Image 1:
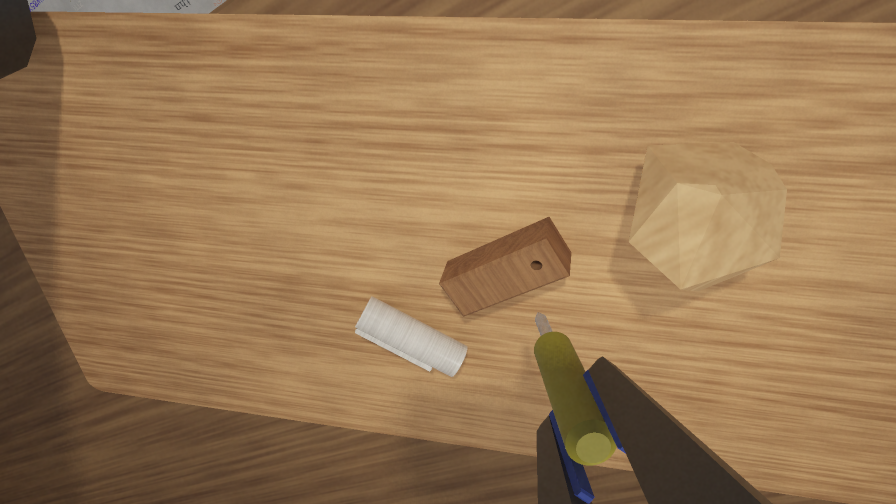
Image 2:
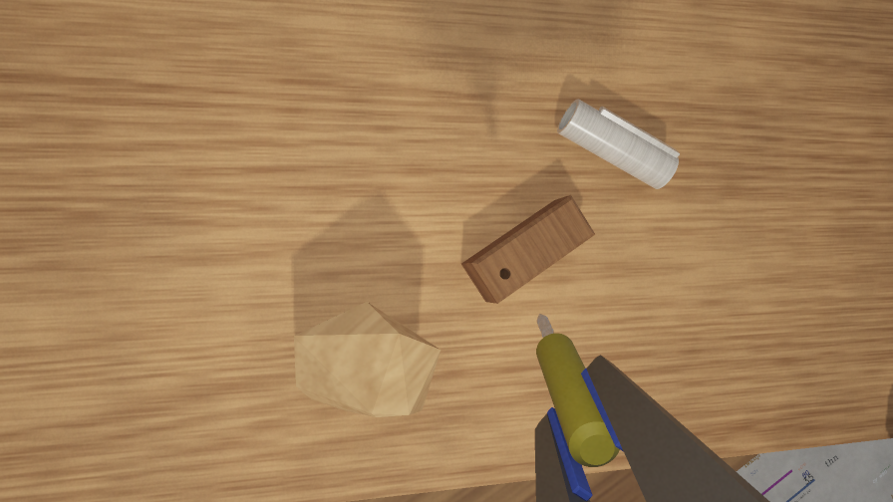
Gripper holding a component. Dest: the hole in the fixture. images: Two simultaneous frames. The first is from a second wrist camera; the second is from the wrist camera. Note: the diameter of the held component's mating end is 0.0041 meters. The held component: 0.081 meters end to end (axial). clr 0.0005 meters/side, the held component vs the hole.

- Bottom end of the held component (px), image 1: (538, 312)
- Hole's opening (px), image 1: (536, 265)
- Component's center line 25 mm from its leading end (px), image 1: (550, 342)
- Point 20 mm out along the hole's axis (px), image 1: (532, 292)
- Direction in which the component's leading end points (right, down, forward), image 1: [-0.01, -0.27, 0.96]
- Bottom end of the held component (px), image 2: (539, 314)
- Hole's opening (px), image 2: (505, 273)
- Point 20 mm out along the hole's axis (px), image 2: (520, 273)
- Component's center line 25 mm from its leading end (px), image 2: (552, 343)
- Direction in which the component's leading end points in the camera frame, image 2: [-0.01, -0.27, 0.96]
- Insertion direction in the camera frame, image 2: [-0.22, 0.04, 0.98]
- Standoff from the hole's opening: 50.3 mm
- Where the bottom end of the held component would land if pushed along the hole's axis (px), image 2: (497, 307)
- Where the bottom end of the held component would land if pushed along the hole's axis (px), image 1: (548, 238)
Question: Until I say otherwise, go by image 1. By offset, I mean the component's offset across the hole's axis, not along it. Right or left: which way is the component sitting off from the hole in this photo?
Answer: right
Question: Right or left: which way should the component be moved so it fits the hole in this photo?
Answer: left
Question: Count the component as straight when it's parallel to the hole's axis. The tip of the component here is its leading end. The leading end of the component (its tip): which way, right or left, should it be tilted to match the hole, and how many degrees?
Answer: Right, 11°
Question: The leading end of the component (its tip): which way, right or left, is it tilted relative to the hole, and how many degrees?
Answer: Left, 11°
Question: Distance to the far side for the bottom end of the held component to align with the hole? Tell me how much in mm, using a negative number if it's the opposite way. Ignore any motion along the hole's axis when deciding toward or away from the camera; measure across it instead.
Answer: 14.6
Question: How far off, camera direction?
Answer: 14.6 mm too close to the camera.
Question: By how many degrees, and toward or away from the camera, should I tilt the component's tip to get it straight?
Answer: 19 degrees, toward the camera.
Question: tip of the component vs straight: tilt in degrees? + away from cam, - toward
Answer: +19°
